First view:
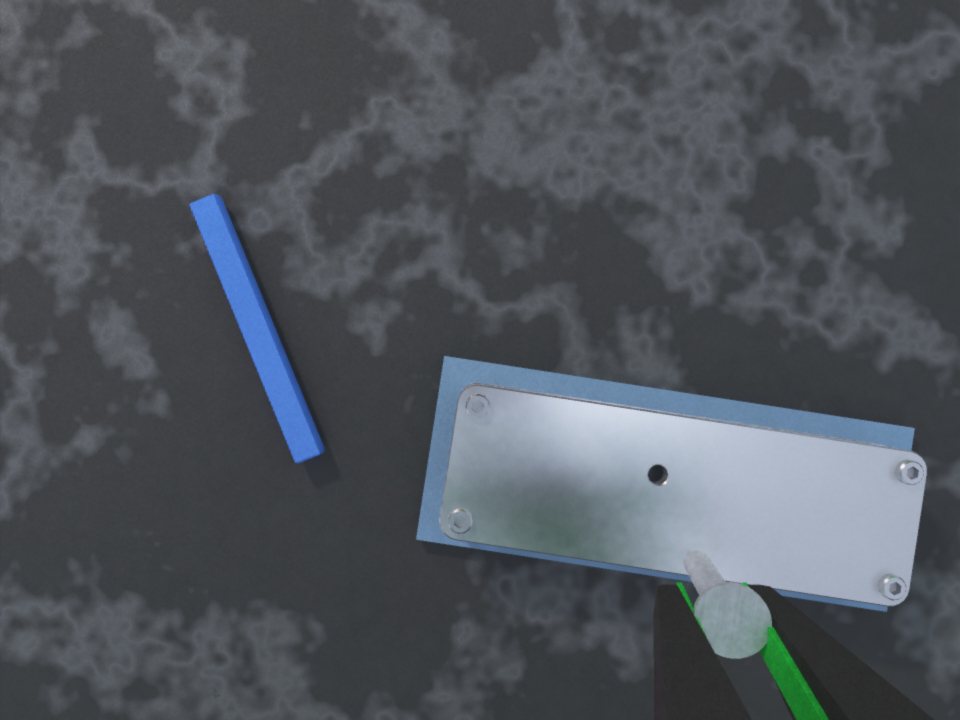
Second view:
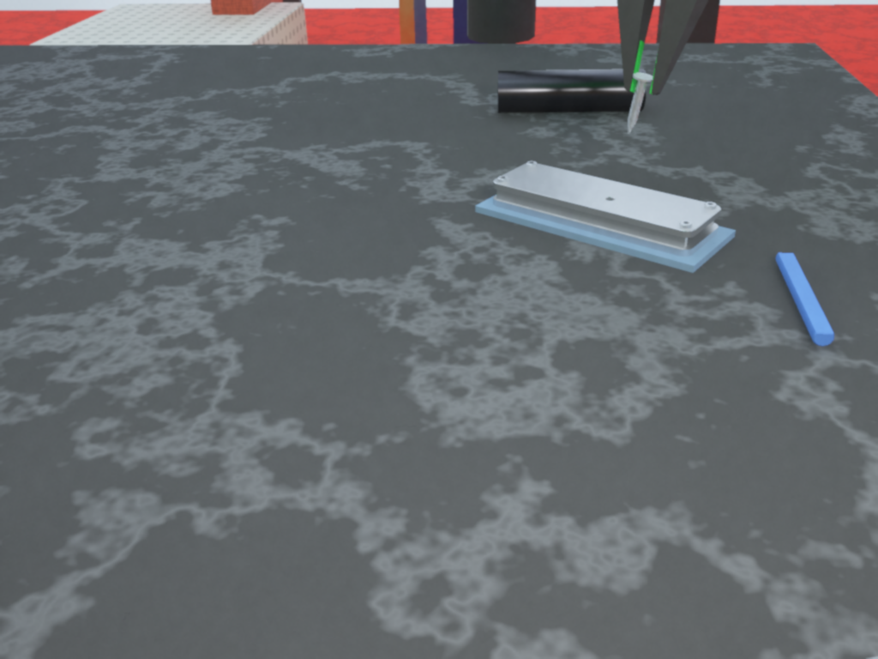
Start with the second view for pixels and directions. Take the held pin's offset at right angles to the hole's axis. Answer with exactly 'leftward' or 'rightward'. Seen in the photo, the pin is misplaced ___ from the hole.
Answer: rightward

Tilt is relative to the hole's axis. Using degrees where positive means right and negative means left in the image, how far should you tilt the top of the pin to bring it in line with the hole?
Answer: -9°

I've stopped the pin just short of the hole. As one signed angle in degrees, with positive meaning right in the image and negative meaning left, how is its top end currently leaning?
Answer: 9°

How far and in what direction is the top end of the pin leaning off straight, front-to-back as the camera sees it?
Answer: 3° toward the camera

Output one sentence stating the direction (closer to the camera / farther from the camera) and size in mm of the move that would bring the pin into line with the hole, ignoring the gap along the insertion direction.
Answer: Move it 6.2 mm closer to the camera.
